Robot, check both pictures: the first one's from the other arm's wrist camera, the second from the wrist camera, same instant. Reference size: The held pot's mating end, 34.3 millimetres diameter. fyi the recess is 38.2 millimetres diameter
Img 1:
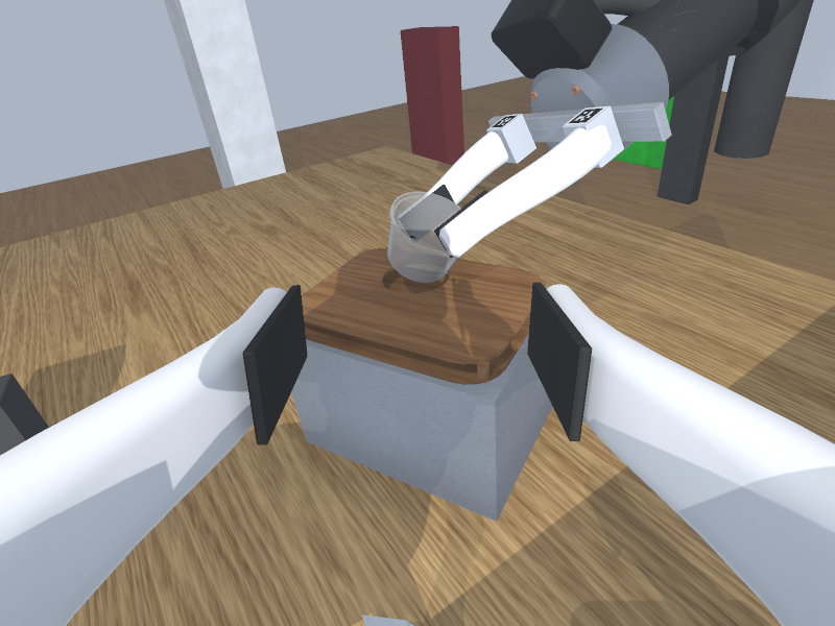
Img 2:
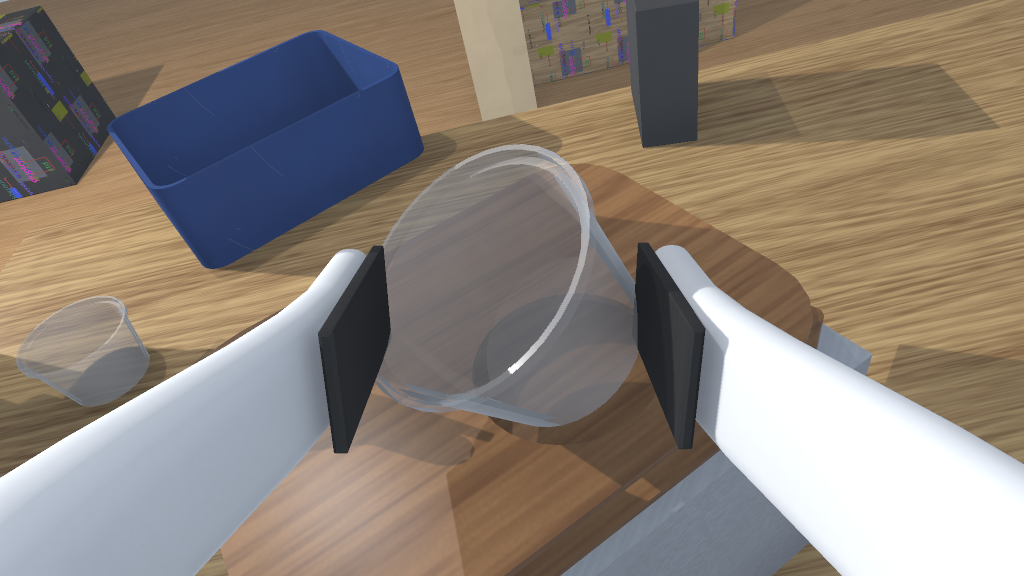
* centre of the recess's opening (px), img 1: [415, 276]
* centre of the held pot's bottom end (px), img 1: [417, 259]
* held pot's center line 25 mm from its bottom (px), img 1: [431, 225]
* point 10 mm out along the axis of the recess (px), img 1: [413, 260]
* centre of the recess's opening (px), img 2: [565, 361]
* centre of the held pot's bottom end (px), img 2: [559, 336]
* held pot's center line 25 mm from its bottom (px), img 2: [476, 276]
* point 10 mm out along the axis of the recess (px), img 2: [559, 327]
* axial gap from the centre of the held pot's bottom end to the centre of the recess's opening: 10.1 mm
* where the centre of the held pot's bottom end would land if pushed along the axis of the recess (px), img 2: [566, 370]
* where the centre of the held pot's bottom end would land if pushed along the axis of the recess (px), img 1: [419, 275]

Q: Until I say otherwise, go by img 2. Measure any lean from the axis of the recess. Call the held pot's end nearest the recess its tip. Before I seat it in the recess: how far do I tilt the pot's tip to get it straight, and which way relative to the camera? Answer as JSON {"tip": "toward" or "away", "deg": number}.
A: {"tip": "toward", "deg": 11}

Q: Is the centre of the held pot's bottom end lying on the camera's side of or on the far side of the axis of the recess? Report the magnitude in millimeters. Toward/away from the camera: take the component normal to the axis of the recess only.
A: camera's side, 2.3 mm

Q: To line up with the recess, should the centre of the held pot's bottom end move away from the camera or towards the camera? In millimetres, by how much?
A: away, 2.3 mm

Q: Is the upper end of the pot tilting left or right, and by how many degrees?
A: Left, 26 degrees
